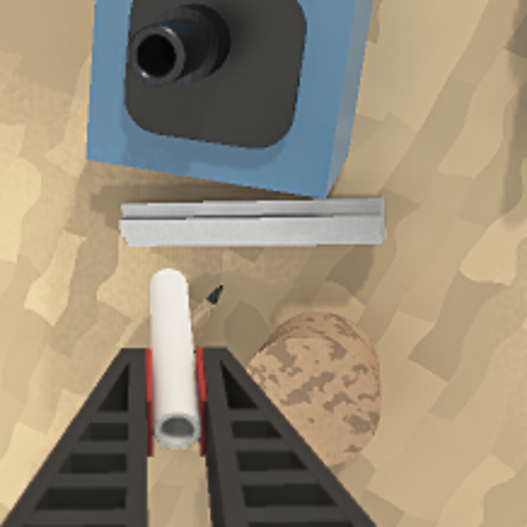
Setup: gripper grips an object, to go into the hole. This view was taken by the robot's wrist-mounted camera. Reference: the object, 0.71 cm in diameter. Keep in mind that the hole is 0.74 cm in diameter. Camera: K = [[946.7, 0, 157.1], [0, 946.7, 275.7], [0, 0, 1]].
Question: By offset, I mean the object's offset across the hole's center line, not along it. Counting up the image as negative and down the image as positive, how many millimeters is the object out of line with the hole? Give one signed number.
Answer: +43 mm
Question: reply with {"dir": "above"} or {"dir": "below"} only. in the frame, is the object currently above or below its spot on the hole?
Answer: {"dir": "below"}
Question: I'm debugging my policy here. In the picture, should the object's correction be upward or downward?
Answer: Upward
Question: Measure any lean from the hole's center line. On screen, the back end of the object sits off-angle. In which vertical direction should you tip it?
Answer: Up
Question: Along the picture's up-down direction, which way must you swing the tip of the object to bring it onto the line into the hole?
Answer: Downward
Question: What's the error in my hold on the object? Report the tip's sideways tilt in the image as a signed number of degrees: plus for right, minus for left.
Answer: -18°
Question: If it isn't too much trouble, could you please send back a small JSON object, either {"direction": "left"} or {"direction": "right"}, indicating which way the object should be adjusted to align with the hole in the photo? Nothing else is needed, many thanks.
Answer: {"direction": "left"}
